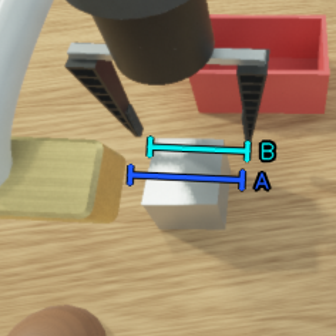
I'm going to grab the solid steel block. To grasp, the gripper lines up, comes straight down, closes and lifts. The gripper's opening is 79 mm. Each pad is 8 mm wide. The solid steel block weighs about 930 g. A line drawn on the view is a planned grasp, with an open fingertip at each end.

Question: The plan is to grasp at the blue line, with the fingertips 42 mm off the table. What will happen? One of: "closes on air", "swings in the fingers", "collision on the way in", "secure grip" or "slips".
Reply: secure grip
